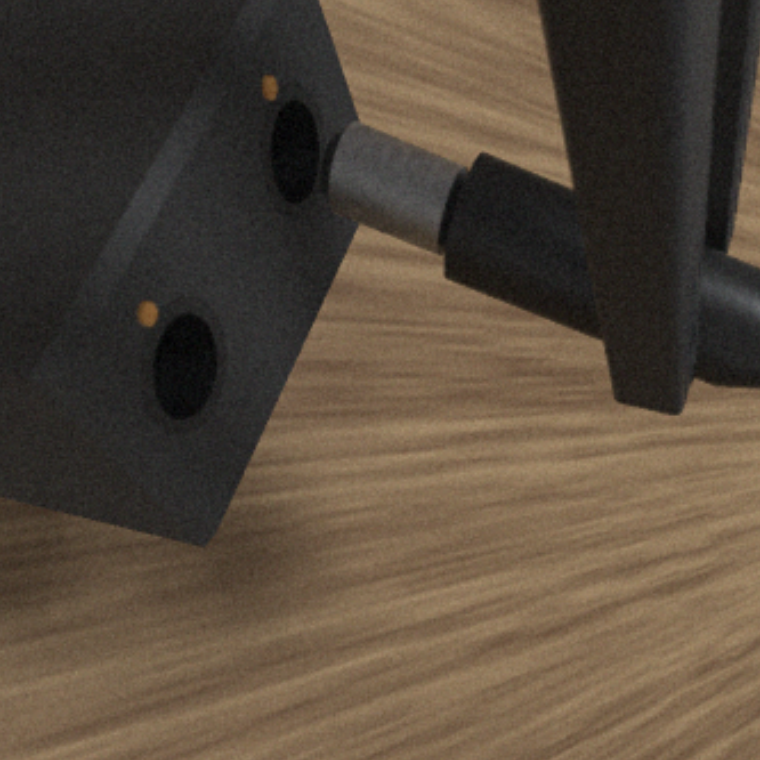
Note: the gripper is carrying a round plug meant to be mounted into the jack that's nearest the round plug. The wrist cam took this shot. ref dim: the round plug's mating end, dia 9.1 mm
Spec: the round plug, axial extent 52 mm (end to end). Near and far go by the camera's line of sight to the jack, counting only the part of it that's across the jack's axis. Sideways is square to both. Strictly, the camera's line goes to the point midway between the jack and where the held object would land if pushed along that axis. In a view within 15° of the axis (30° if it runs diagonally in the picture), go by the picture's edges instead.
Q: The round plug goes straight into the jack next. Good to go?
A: No. Tilt the round plug's tail end 10° up in the image and 9° closer to the camera, pivoting on its tip. Then slide it straight in.
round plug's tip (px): (333, 162)
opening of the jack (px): (295, 153)
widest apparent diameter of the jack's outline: 104 px
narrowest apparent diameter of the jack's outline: 49 px
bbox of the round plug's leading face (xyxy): [320, 130, 345, 194]
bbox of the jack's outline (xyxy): [270, 99, 318, 203]
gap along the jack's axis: 4 mm
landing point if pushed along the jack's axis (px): (296, 154)
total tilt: 13°
